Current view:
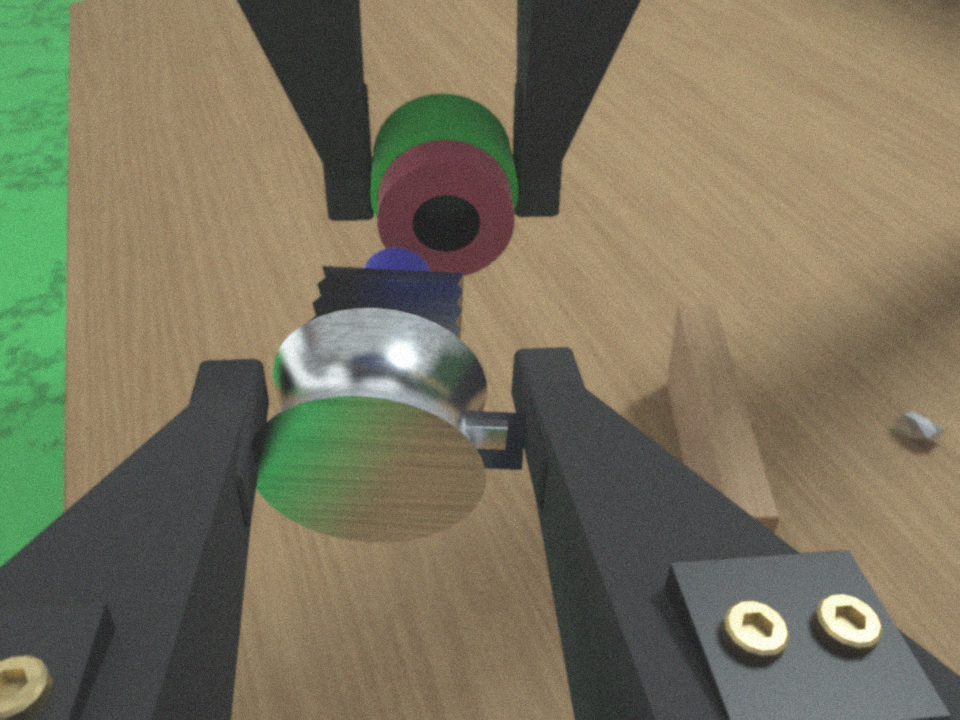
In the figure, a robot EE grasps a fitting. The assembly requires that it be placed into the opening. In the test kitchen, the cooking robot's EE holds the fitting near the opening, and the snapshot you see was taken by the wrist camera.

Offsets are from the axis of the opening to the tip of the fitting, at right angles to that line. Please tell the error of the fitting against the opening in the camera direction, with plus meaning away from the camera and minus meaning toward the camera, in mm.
+3 mm

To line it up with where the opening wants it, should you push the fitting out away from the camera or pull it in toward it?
Pull in

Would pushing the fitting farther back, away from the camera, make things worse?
Yes

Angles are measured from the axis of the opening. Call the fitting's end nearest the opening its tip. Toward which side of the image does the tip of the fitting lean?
Right

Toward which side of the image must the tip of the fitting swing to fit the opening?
Left

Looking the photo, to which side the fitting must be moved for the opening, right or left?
Right

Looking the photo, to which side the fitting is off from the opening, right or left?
Left
